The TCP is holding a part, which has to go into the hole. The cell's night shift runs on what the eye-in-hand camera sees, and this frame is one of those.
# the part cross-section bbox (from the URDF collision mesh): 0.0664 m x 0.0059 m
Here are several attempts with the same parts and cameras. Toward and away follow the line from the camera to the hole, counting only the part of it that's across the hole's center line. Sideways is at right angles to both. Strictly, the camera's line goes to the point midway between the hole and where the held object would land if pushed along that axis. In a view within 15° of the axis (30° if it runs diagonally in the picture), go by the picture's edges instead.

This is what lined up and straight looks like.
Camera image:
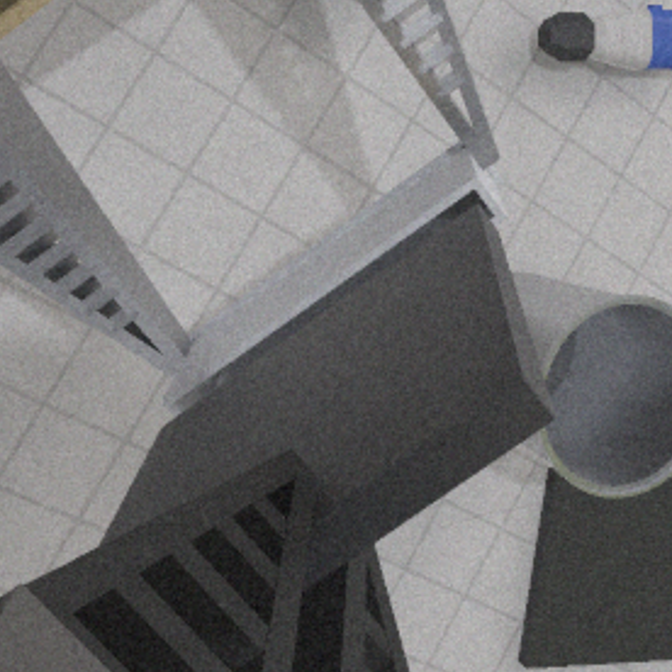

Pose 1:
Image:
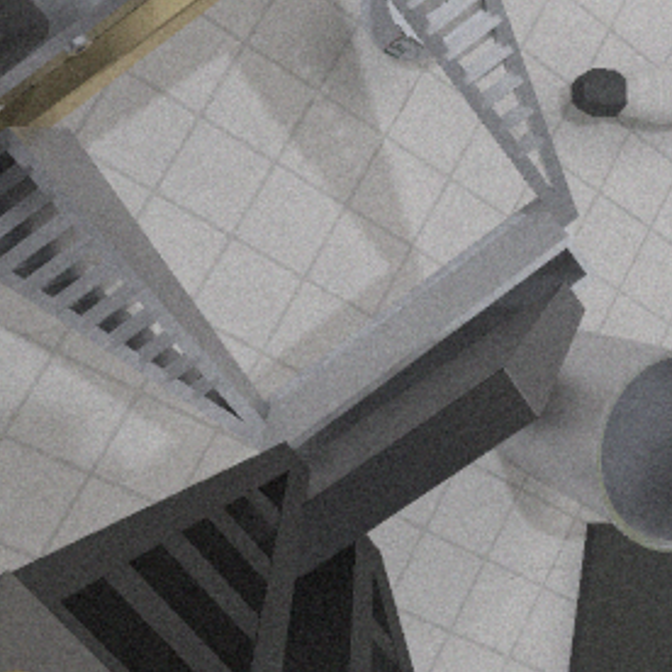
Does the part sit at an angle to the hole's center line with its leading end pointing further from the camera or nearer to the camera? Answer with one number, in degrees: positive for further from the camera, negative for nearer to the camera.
10
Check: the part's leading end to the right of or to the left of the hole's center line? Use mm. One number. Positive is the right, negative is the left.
-2.4
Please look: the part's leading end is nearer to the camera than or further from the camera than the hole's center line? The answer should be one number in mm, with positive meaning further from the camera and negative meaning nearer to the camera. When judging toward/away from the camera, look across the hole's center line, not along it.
2.4
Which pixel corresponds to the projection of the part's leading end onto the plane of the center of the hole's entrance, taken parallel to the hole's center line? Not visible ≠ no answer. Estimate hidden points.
[415, 386]
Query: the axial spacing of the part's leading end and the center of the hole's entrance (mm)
8.3 mm

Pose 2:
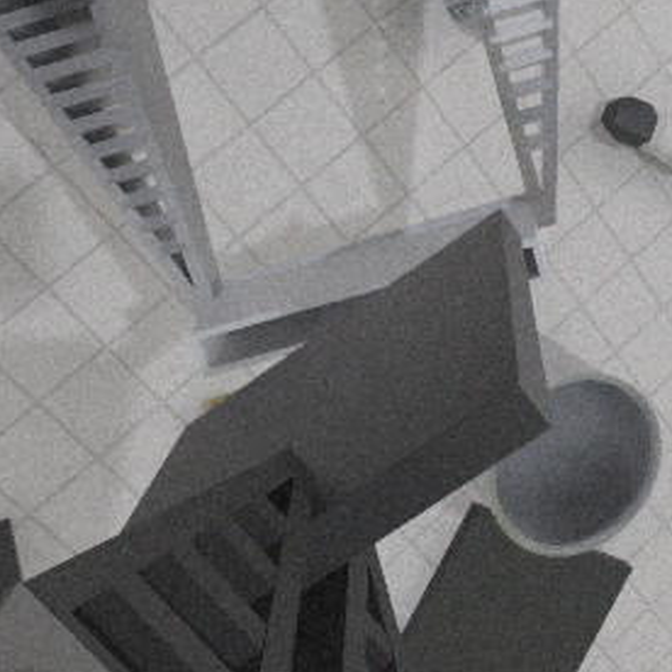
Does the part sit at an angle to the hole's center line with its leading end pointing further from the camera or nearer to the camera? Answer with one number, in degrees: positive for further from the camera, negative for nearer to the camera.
0
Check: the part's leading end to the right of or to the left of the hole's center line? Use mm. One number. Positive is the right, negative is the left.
-1.9
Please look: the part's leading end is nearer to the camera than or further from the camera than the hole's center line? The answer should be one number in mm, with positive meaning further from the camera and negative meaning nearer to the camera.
-3.3
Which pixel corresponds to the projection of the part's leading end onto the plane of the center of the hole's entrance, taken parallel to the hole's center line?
[364, 289]
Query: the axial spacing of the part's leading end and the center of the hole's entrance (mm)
23.4 mm

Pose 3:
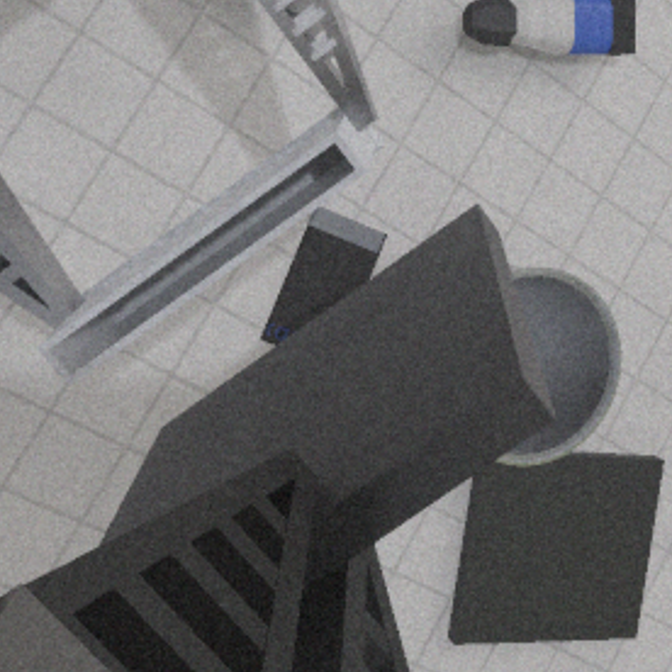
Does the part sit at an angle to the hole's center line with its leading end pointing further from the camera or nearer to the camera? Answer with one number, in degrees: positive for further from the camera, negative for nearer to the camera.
0
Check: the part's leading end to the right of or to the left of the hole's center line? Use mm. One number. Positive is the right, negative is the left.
25.2
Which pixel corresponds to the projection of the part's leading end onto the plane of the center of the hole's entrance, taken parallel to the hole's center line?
[338, 293]
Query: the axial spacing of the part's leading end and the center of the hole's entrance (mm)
20.3 mm

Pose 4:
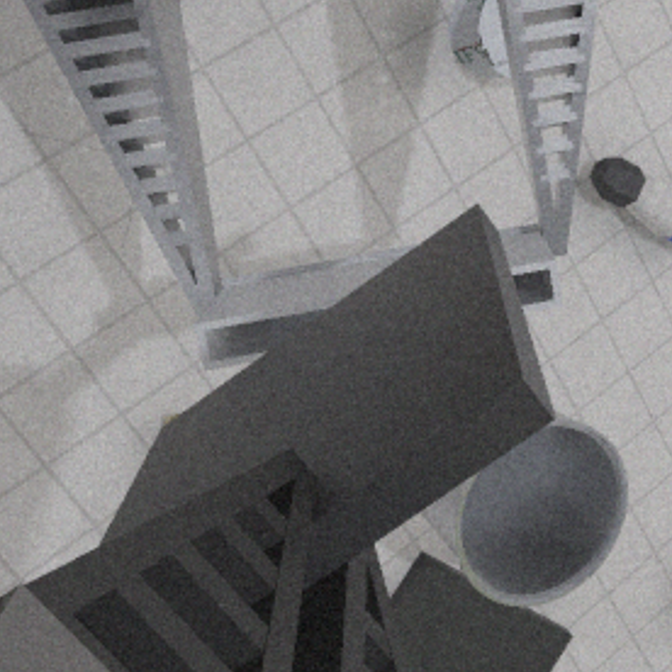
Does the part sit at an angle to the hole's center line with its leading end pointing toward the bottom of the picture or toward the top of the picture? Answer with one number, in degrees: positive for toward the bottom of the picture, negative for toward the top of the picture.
-5
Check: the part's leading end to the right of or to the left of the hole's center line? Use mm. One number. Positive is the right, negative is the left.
-7.8
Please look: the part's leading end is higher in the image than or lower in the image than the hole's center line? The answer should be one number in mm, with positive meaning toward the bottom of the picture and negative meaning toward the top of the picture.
-3.6
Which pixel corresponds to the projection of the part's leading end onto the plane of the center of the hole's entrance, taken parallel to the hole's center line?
[339, 297]
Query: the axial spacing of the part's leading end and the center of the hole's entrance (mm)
22.0 mm

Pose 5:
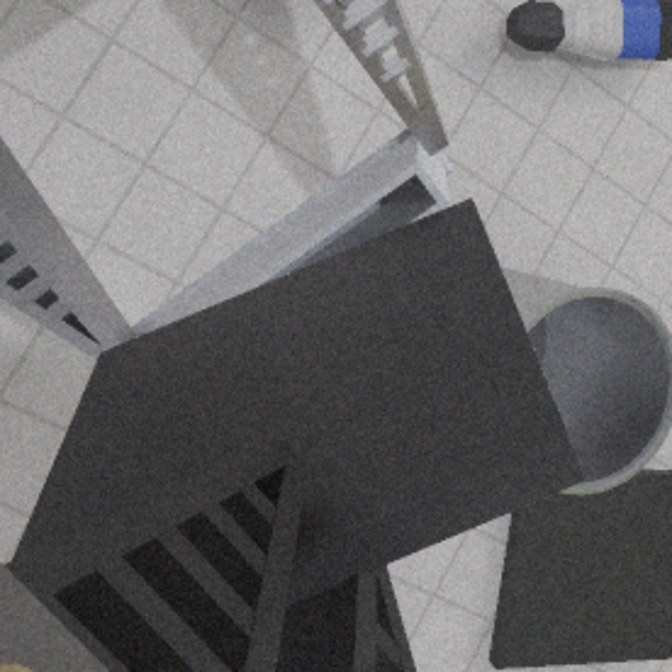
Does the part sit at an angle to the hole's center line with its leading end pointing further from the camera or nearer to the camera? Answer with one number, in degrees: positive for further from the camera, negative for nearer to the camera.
-4
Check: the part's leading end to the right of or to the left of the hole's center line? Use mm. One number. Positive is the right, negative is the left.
3.1
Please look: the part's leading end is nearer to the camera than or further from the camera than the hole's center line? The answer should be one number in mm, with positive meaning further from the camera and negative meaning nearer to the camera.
-5.5
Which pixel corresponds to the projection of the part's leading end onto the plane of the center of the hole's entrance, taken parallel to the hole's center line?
[298, 278]
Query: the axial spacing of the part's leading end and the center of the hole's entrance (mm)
6.1 mm

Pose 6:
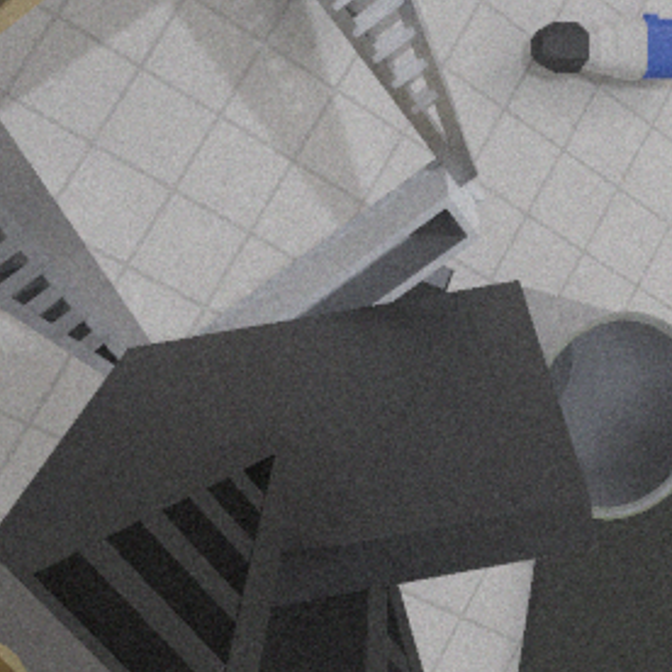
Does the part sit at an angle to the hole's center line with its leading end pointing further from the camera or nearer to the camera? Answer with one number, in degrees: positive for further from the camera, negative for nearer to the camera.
0
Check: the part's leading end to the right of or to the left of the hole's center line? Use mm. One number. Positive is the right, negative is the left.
4.0
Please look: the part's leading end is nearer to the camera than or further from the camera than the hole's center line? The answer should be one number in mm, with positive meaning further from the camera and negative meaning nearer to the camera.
-3.6
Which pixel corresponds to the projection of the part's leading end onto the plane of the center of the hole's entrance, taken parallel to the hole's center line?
[330, 321]
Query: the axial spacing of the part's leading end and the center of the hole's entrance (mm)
4.1 mm

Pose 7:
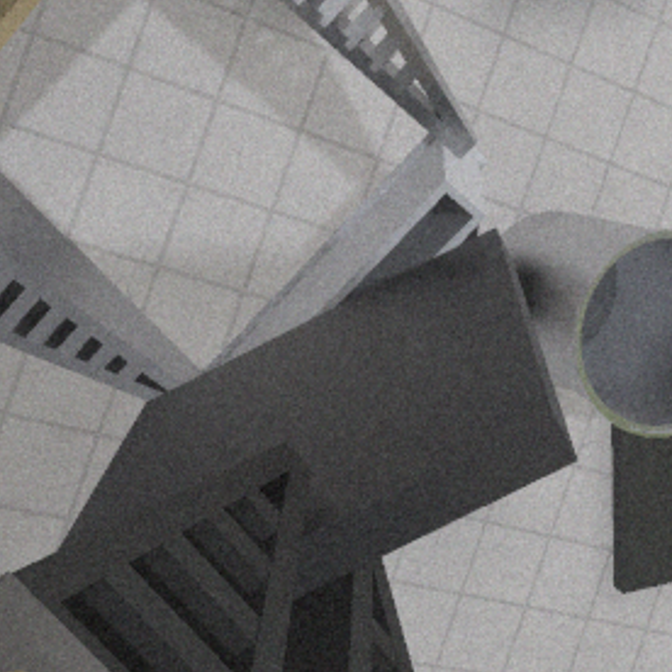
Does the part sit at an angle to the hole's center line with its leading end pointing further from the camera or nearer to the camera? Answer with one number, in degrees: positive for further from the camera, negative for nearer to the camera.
6
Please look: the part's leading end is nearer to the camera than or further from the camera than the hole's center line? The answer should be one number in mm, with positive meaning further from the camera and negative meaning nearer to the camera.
-3.1
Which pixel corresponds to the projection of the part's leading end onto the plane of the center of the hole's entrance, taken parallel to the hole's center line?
[329, 324]
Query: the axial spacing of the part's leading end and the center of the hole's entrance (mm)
2.1 mm
